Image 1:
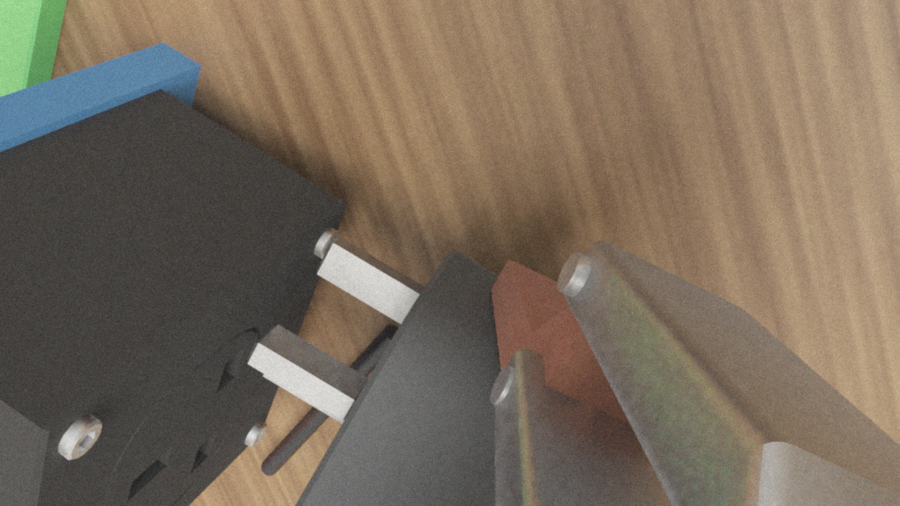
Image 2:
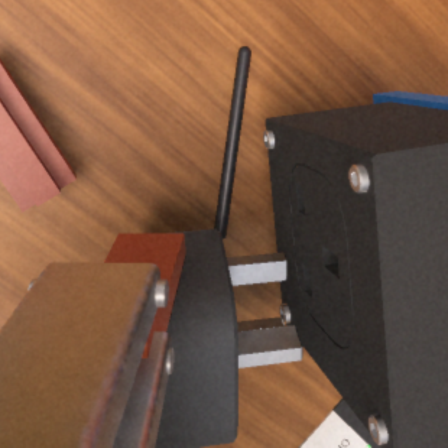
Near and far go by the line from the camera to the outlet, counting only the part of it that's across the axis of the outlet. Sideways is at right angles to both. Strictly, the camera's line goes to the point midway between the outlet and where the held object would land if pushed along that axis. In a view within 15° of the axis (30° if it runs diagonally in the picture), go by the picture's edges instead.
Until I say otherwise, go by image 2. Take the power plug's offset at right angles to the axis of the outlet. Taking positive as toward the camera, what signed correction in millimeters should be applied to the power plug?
+20.9 mm

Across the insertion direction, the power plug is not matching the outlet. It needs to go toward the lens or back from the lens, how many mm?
Toward the lens, 20.9 mm.

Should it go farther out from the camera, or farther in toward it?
Farther in toward the camera, 20.9 mm.

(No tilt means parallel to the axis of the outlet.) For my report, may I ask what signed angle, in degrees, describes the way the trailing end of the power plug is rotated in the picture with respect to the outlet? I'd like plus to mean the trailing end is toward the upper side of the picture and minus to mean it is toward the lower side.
+6°

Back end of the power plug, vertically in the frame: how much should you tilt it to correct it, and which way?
6°, down

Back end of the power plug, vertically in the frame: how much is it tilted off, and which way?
6°, up

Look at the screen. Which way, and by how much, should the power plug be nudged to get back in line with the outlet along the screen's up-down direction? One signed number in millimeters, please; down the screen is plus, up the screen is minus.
-15.4 mm

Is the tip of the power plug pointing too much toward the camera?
Yes
